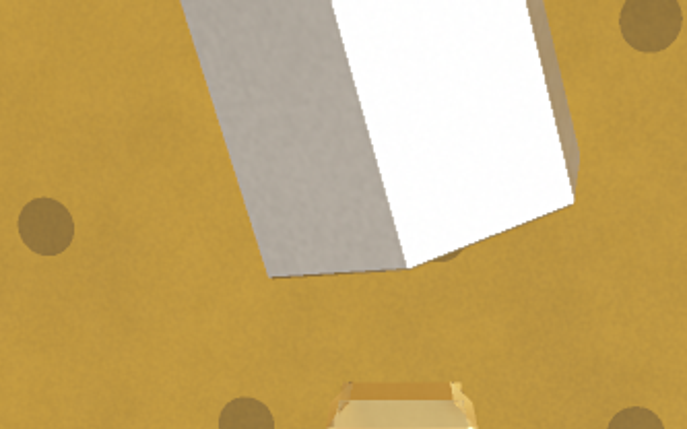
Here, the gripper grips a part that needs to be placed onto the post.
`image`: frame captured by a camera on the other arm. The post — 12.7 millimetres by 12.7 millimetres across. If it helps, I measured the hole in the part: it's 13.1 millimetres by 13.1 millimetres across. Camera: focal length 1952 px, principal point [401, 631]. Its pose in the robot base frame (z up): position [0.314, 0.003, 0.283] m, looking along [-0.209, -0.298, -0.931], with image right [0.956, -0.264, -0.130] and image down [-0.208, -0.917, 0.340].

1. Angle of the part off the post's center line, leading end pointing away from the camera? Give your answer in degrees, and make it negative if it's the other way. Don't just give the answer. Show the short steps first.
If it were straight, the part would be seen about 85° from end-on
It's seen about 76° from end-on
Its rear end leans 85 - 76 = 9° towards the camera, so its leading end points away from the camera
Answer: 9

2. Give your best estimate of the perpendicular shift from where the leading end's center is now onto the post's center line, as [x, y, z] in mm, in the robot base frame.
[-2.1, 0.6, 1.0]

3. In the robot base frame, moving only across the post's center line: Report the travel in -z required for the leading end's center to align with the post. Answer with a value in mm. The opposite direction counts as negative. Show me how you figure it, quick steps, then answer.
Move right ≈ -2.3 mm, along [0.96, -0.26, -0.12]
Move away from the camera ≈ -0.7 mm, along [-0.13, -0.02, -0.99]
z: -2.3 × -0.12 + -0.7 × -0.99 = 1.0 mm
Answer: -1.0

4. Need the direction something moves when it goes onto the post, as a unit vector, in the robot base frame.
[-0.26, -0.96, 0.05]

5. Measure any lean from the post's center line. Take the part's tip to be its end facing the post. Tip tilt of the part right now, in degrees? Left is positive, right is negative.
-16°

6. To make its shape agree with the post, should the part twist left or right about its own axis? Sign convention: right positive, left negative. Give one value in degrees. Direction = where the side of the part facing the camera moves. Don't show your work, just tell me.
8
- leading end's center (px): [428, 218]
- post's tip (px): [401, 391]
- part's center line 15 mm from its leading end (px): [379, 42]
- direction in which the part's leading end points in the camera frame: [0.27, 0.87, 0.42]

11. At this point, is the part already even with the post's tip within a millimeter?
no
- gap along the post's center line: 14.6 mm
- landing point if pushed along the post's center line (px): [428, 389]
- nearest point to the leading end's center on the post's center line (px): [401, 219]
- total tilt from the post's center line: 18°
